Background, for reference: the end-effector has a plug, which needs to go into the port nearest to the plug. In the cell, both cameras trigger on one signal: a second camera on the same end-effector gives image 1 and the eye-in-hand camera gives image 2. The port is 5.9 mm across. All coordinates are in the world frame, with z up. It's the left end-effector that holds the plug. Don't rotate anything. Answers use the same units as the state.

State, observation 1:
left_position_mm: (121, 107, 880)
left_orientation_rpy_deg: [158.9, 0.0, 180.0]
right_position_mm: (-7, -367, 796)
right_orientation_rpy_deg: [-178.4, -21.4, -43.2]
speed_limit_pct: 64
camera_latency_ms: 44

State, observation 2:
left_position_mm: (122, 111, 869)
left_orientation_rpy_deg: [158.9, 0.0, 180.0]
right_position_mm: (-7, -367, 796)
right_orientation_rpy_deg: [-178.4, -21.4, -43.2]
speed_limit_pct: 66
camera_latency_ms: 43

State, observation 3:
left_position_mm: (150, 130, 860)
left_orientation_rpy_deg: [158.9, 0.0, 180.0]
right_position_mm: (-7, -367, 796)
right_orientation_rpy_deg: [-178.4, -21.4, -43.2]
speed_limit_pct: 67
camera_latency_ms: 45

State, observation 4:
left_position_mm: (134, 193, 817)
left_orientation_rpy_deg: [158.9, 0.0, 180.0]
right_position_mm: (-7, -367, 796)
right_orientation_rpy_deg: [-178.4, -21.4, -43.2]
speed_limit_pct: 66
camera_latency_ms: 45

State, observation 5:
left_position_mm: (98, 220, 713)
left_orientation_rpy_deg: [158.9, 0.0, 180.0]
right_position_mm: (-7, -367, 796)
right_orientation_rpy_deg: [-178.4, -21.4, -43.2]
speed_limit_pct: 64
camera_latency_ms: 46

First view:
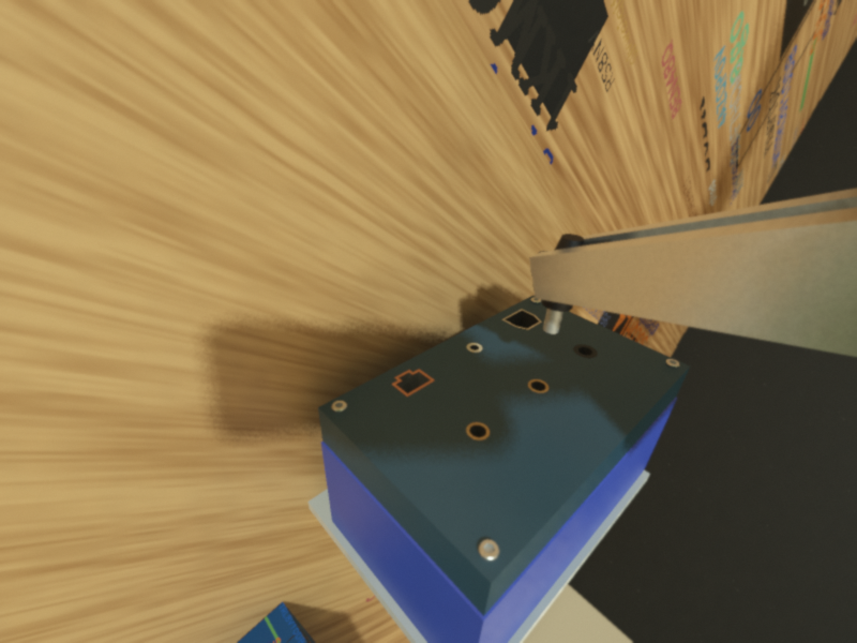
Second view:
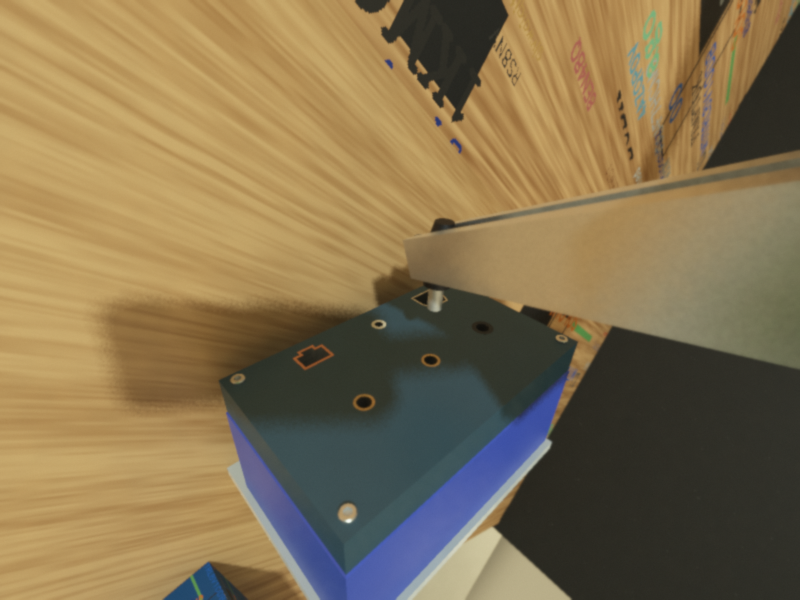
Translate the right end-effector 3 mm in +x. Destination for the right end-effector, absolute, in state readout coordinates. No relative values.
(-4, -367, 796)

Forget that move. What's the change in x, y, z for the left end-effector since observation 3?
(-52, 90, -147)
